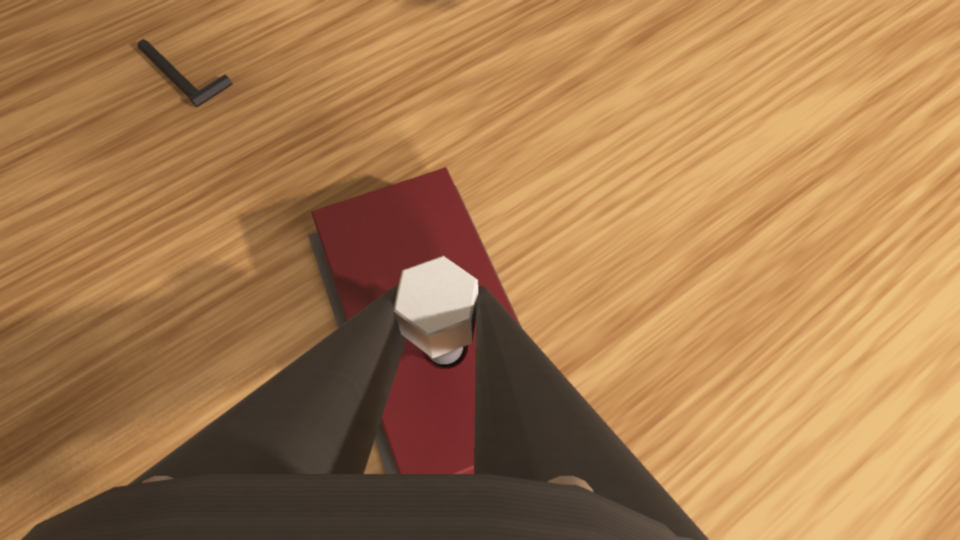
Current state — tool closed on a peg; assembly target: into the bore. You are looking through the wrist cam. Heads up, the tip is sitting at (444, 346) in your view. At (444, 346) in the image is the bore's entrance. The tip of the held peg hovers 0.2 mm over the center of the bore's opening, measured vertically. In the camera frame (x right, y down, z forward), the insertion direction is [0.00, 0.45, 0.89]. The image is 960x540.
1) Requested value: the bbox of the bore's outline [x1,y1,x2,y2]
[425, 328, 464, 365]

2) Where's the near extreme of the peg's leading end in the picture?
(446, 363)

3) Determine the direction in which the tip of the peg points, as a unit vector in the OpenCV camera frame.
[0.01, 0.45, 0.89]

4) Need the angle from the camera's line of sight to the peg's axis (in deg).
20°

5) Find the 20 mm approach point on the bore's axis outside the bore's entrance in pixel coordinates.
(440, 317)

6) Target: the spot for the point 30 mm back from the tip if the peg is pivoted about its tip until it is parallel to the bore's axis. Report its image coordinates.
(437, 300)

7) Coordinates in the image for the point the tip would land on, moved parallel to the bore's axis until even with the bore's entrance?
(444, 346)

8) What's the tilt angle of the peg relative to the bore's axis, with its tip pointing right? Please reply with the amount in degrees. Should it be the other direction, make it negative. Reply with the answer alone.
0

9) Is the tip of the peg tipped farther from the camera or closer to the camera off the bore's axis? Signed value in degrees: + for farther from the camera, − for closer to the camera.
0
